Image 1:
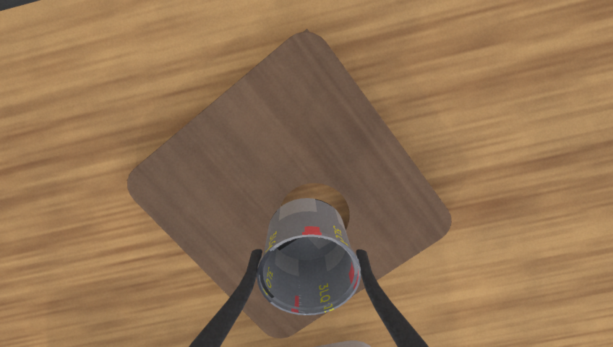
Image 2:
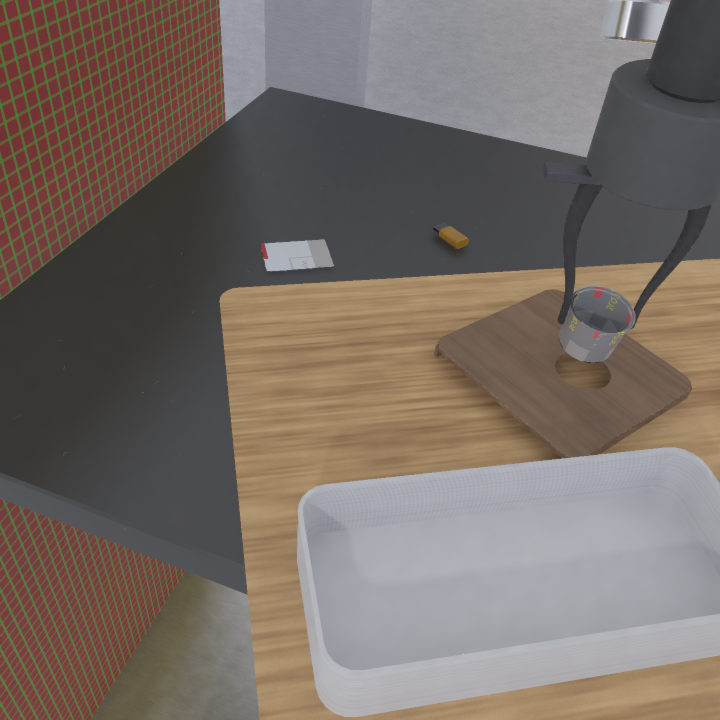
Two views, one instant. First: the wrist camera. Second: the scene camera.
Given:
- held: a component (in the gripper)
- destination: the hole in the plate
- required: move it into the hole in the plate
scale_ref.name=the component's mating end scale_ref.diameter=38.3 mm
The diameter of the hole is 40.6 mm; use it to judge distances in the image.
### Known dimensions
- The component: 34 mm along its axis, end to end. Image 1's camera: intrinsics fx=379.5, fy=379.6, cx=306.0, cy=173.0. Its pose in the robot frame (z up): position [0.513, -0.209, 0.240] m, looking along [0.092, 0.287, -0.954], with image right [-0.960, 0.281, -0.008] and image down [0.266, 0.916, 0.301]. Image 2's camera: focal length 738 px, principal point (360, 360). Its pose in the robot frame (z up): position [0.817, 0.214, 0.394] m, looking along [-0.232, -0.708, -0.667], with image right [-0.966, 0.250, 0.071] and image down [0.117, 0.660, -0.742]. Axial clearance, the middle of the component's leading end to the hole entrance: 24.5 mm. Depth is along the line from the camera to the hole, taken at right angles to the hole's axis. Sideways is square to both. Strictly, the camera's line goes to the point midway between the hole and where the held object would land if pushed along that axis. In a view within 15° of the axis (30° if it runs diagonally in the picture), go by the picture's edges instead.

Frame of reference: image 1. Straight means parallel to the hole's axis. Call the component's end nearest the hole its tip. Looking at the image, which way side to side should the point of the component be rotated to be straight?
Right

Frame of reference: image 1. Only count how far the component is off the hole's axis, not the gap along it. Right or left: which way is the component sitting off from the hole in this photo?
left

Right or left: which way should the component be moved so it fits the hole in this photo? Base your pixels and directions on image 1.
right

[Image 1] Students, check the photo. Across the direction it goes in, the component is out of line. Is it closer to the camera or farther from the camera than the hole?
Closer

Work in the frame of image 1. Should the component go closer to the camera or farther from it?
Farther

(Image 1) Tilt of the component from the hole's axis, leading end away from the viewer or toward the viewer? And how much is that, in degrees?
9 degrees toward
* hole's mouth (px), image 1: (314, 216)
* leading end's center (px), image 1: (306, 230)
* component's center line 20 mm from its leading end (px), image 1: (307, 255)
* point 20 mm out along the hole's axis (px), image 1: (314, 232)
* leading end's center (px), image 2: (585, 341)
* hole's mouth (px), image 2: (582, 370)
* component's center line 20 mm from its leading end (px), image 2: (595, 323)
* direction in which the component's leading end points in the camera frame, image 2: [-0.11, 0.62, 0.77]
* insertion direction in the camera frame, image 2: [-0.07, 0.74, 0.67]
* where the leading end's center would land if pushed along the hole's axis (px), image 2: (576, 367)
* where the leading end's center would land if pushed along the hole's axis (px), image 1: (306, 211)

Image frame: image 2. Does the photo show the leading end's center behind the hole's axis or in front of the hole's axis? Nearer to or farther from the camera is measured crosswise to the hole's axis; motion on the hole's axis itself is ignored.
behind

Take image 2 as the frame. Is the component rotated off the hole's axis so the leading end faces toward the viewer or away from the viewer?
away
